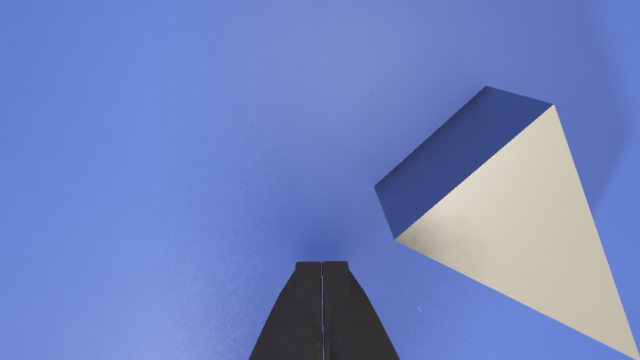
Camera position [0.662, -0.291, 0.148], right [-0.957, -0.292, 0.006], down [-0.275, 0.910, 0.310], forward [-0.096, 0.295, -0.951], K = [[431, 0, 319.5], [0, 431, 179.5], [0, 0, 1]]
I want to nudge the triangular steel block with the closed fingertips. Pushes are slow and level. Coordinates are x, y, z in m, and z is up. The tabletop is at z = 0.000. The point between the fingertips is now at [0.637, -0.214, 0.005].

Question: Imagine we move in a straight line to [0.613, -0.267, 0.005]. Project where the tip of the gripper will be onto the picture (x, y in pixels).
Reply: [433, 154]

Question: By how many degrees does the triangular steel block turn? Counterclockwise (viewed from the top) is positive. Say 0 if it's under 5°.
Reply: -36

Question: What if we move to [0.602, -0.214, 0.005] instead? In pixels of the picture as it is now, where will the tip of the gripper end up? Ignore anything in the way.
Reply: [409, 292]

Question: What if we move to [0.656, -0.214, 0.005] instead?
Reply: [272, 255]

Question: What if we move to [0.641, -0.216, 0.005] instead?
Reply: [313, 261]
